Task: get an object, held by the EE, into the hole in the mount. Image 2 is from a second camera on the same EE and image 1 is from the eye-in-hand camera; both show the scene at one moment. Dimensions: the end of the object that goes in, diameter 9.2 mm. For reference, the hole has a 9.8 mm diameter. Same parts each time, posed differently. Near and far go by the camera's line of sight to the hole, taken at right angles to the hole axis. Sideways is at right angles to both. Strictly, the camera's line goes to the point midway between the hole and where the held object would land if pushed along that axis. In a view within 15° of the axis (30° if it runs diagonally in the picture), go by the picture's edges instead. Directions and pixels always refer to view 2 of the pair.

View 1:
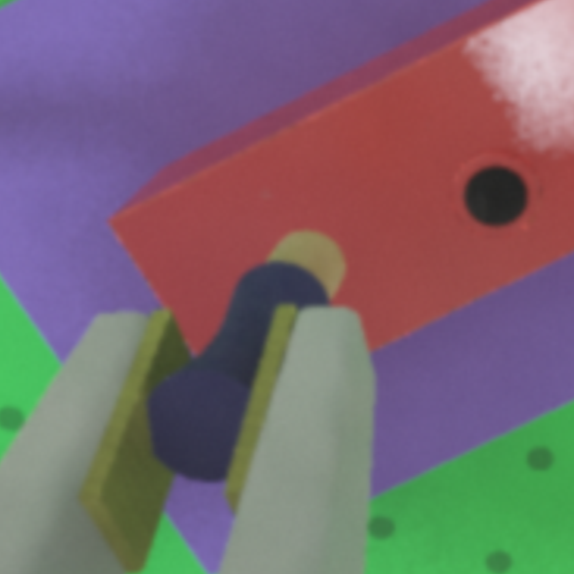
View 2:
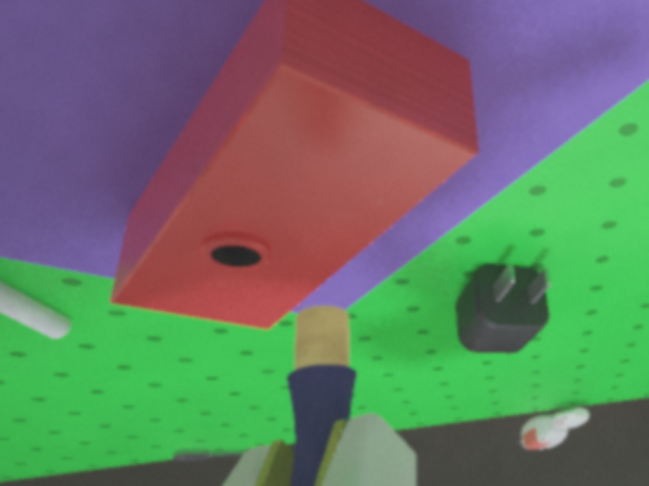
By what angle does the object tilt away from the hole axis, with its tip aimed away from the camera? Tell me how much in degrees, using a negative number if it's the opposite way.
2
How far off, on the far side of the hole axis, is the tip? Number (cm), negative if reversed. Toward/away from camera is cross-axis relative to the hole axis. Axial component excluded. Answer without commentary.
-1.57
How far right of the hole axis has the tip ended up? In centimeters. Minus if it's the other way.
1.64
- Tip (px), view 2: (322, 315)

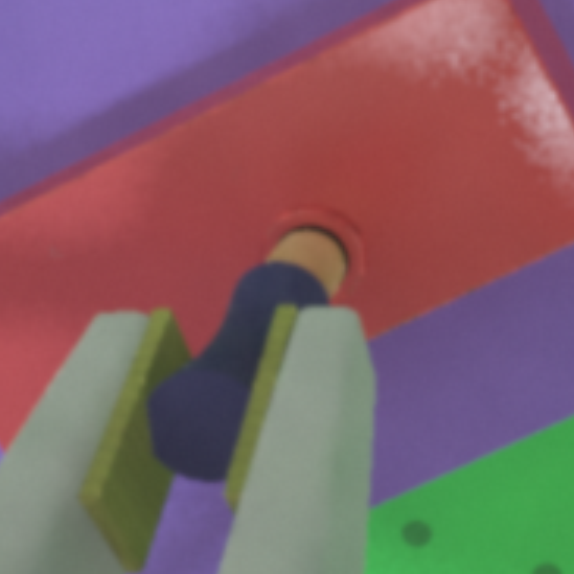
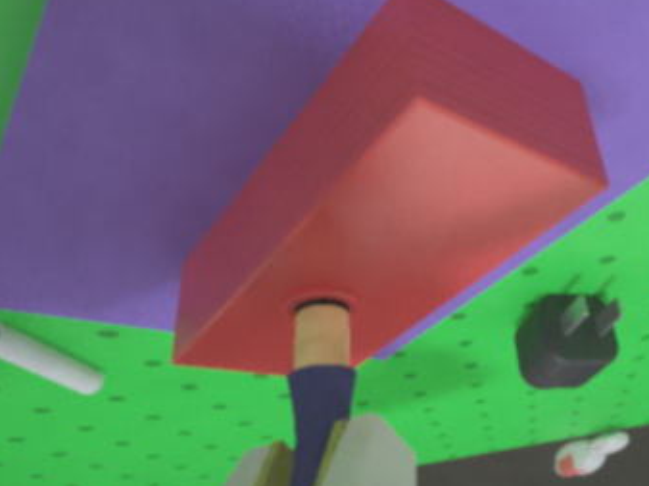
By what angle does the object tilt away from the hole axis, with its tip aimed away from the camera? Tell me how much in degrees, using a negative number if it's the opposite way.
0
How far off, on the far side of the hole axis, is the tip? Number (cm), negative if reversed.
0.00
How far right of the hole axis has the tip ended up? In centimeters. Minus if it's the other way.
0.00
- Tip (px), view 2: (322, 315)

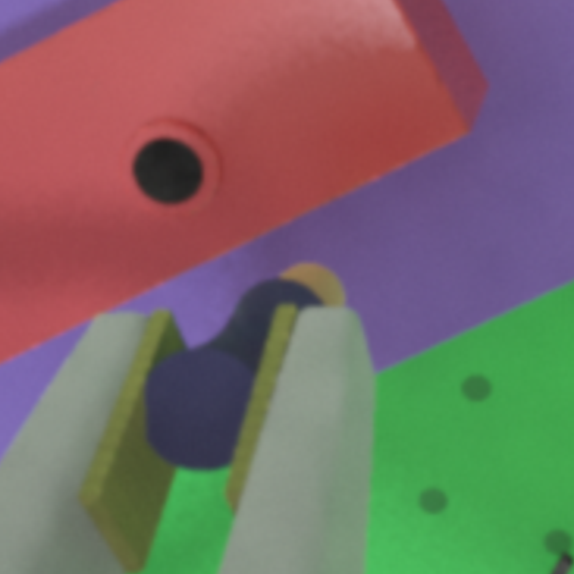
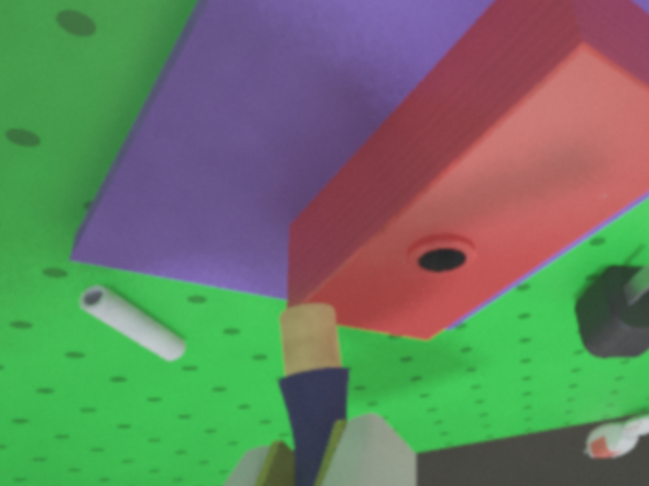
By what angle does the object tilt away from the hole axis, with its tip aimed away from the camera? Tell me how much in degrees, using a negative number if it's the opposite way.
-9
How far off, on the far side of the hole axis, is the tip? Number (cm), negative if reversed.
-0.07
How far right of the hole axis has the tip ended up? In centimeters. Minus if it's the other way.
-2.50
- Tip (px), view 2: (307, 311)

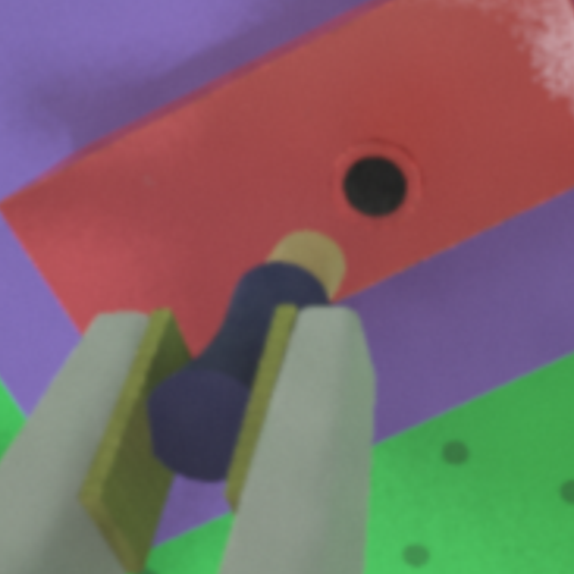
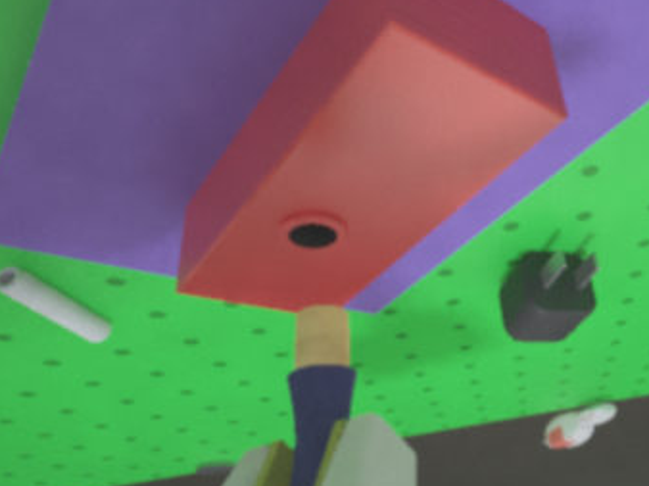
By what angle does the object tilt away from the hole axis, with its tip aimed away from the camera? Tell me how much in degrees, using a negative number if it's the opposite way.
0
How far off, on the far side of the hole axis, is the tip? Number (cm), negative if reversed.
-0.45
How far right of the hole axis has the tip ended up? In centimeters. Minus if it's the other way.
0.18
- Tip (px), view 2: (322, 315)
